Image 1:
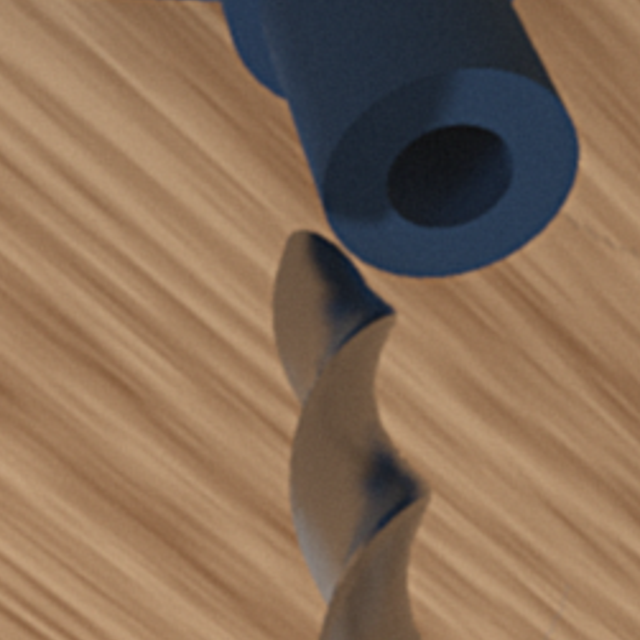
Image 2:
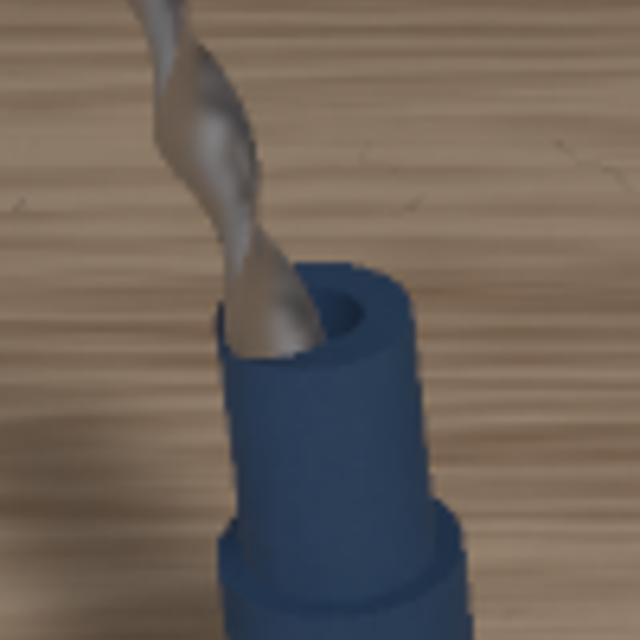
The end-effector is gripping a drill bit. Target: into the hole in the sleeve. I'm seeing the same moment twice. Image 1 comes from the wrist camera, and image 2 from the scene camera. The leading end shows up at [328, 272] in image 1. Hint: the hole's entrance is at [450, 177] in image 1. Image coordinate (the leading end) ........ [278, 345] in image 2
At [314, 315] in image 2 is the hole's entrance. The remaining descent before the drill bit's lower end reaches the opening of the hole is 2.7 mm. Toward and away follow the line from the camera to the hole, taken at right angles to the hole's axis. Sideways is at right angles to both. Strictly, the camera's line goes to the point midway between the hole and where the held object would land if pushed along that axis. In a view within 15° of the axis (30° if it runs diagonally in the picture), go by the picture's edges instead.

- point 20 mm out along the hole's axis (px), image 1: [548, 409]
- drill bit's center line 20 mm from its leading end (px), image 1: [357, 472]
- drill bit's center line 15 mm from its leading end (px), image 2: [216, 171]
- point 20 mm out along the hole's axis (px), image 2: [287, 78]
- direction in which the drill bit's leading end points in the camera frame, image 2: [0.13, 0.75, 0.65]
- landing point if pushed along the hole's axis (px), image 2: [282, 376]
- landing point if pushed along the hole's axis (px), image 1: [319, 244]
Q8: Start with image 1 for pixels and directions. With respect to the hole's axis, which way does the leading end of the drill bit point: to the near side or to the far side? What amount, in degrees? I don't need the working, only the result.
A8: 10.1° to the far side
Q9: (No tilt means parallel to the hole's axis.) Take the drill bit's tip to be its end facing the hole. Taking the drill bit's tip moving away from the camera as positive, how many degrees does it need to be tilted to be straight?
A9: -10.1°
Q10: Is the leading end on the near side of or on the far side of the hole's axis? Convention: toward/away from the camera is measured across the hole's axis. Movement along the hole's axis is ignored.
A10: far side
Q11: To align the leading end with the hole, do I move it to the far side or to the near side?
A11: near side
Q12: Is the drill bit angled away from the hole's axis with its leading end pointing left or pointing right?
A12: right
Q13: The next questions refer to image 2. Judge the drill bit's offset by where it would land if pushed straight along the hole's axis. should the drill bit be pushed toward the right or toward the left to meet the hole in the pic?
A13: toward the right
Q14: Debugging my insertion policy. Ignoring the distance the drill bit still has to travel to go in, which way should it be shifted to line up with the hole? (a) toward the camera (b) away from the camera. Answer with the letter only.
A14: b
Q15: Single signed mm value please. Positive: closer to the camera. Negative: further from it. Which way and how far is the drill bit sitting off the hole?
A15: 7.5
